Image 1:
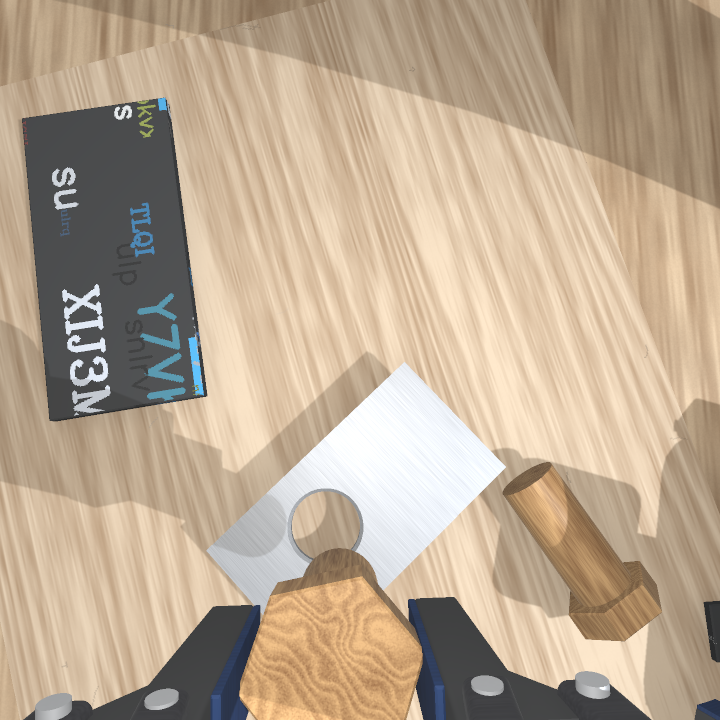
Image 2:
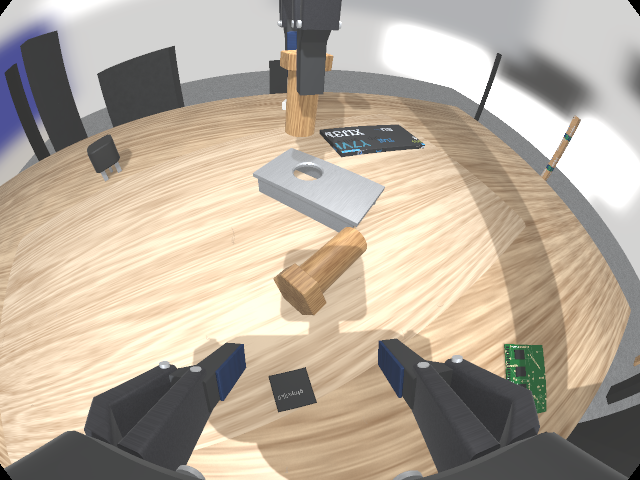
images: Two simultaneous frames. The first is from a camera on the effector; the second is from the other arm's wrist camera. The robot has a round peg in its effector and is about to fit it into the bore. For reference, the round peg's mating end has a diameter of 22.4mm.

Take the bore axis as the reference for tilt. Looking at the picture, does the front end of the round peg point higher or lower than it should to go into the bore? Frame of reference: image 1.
lower

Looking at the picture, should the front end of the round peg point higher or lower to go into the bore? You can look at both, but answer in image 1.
higher

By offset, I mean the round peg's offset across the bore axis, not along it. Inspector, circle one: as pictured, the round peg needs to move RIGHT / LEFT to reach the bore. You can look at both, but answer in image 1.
Left

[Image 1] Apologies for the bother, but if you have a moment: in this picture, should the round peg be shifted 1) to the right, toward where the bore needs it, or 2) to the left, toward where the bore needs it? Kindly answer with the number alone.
2

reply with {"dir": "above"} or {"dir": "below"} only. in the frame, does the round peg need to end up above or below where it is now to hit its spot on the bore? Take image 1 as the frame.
{"dir": "above"}

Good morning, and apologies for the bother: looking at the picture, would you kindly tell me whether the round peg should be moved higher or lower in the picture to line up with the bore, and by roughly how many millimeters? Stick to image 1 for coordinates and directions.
Higher, by 9.5 mm
